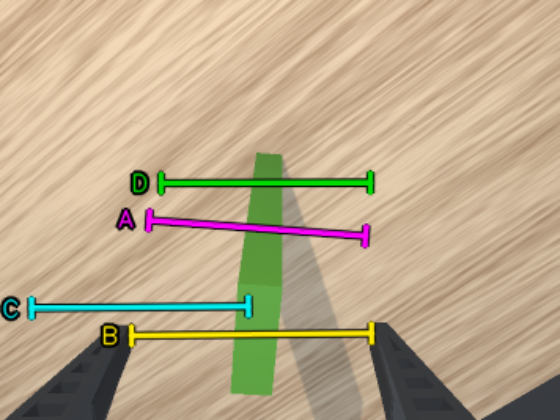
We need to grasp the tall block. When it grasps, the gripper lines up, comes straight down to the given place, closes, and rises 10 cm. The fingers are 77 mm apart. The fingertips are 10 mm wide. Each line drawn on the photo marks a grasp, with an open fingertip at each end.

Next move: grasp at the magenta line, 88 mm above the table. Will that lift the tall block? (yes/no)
yes
